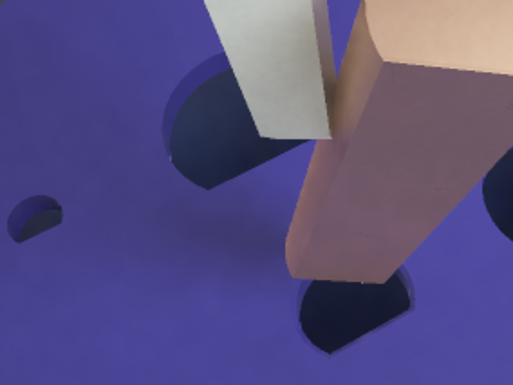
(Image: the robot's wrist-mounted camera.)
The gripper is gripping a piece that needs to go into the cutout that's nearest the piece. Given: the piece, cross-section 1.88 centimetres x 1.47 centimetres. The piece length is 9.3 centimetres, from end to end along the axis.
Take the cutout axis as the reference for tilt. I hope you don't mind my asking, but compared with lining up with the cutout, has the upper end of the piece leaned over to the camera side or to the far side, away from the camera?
Camera side
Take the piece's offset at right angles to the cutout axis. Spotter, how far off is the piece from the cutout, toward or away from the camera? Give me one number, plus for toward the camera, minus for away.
-2.2 mm
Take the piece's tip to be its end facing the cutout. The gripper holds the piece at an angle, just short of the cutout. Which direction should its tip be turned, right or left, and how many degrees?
Right, 9 degrees
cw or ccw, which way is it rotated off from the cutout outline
cw
